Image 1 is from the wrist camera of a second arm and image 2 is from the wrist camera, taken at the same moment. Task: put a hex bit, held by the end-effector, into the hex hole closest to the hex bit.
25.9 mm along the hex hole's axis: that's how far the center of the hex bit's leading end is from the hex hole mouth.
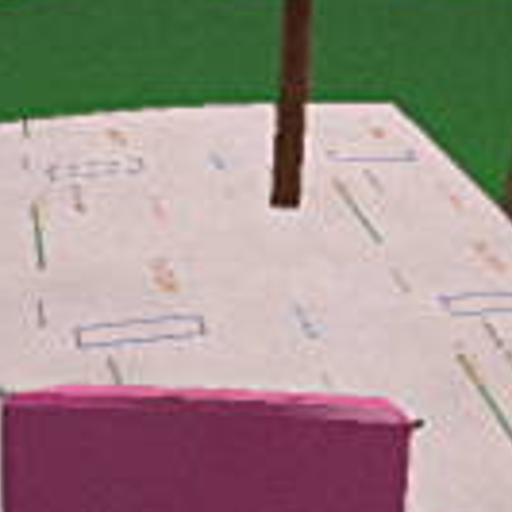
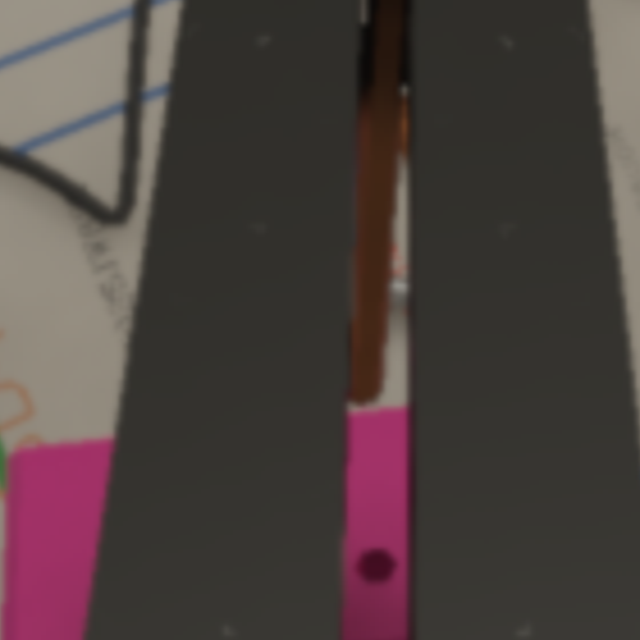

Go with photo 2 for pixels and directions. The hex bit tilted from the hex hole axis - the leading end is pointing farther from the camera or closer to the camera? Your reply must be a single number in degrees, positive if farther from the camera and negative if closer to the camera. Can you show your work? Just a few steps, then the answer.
If it were straight, the hex bit would be seen about 41° from end-on
It's seen about 41° from end-on
Its tail end leans 41 - 41 = 0°
So: 0
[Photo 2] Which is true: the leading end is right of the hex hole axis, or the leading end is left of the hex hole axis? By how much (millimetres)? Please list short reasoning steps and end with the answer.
Leading end at (362, 392), hex hole at (376, 565)
Gap along the axis ≈ 25.9 mm
Pushed straight in, it lands at (359, 567)
Its miss has a component of 16.5 px left
Scale that way ≈ 9.78 px/mm
Offset = 16.5 / 9.78 = 1.7 mm
So: 1.7 mm left
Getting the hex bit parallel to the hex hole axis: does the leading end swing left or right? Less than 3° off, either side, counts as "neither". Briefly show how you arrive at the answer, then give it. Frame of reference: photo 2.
Leading end at (362, 392)
30 mm back along its center line: (377, 157)
If it were straight, that would be at (367, 158)
The difference has a component of 10.4 px right
At about 11.28 px/mm, that's 10.4 / 11.28 = 0.9 mm
Its tail end leans asin(0.9 / 30) = 2° that way, so its leading end points left
So: neither
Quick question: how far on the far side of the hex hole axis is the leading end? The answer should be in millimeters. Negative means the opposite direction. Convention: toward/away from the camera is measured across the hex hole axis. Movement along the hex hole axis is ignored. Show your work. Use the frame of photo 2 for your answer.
Photo 2: leading end at (362, 392), hex hole at (376, 565)
Photo 1: leading end at (285, 207), hex hole at (290, 398)
Let g be the gap along the axis, d the offset away from photo 2's camera, and s the offset to the right in photo 2
s ≈ -1.7 mm
In photo 2 it looks 15.3 mm out along the axis: 0.6 g + 0.8 d = 15.3
In photo 1 it looks 25.8 mm out along the axis: 1.0 g + 0.05 d - 0.01 s = 25.8
Solving: g = 25.8 mm, d = -0.2 mm
So: -0.2
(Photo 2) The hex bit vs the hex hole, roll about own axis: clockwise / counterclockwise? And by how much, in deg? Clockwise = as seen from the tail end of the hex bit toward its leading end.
Can't tell exactly from this view: somewhere between 22° clockwise and 8° counterclockwise. A closer look or another angle would help.
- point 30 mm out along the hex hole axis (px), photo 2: (381, 361)
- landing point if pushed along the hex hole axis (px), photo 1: (277, 398)
